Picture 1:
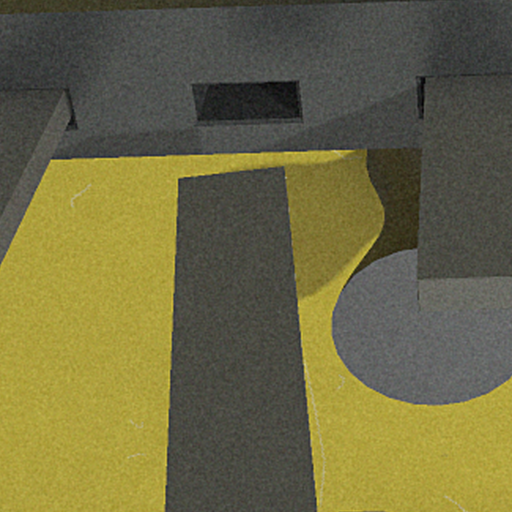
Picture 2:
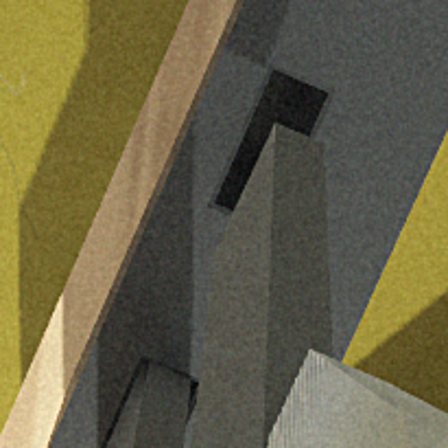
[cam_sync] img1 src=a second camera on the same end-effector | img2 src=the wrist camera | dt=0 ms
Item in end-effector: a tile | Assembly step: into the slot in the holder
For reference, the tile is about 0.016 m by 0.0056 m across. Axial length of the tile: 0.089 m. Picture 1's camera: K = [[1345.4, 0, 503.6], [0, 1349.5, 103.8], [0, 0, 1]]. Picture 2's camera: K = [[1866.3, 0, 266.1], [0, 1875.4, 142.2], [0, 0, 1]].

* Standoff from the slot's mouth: 25 mm

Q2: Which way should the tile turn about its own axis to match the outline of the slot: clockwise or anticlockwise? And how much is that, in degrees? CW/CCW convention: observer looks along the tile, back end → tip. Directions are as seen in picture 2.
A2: 0 deg

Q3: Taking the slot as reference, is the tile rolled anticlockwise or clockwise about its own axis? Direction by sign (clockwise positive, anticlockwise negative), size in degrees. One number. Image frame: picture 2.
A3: 0

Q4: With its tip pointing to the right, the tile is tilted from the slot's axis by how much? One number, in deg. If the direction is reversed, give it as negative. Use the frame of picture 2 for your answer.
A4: 1

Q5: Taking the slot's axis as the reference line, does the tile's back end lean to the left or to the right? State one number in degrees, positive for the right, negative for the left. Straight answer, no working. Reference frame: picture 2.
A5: -1
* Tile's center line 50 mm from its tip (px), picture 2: (259, 407)
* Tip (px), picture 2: (268, 198)
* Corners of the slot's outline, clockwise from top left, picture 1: (190, 86), (295, 83), (299, 119), (196, 123)
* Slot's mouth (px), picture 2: (271, 149)
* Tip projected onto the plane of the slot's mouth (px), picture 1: (255, 102)
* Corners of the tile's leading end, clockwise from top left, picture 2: (275, 121), (323, 143), (261, 272), (214, 252)
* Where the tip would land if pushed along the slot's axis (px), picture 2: (266, 161)
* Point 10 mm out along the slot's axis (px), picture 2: (272, 162)
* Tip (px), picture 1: (233, 186)
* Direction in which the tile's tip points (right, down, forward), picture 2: [0.02, -0.31, 0.95]
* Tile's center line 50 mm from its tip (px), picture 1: (239, 397)

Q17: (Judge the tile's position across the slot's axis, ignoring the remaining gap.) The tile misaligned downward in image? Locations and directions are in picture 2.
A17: Yes

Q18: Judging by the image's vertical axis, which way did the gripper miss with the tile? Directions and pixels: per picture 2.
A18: Down
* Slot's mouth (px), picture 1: (245, 103)

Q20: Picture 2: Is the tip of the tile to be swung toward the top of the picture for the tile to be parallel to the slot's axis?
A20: No

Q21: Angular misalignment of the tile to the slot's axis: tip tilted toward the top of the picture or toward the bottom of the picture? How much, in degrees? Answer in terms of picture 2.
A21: Up, 10 deg
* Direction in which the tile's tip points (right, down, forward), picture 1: [-0.19, -0.46, 0.87]
